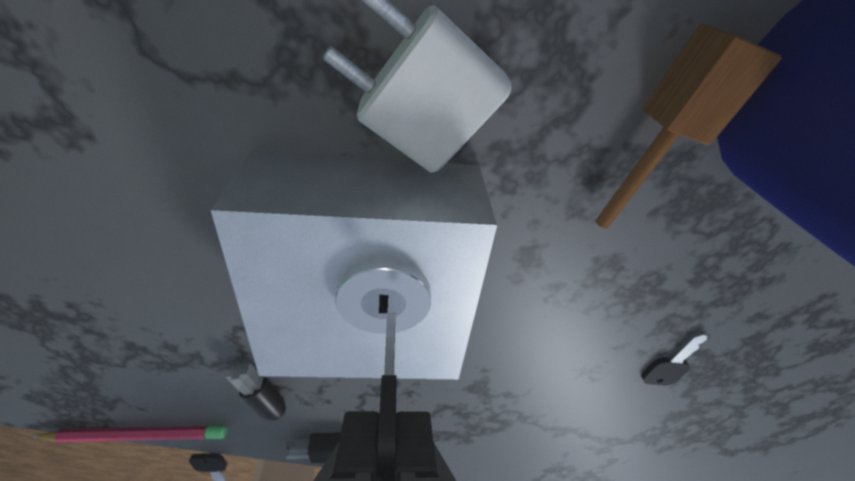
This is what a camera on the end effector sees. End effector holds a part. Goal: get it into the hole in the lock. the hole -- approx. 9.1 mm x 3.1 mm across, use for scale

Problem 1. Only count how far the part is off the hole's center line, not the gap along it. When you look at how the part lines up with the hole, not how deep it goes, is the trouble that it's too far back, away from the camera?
No

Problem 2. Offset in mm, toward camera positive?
4 mm

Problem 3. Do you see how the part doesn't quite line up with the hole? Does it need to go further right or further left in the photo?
It needs to go further left.
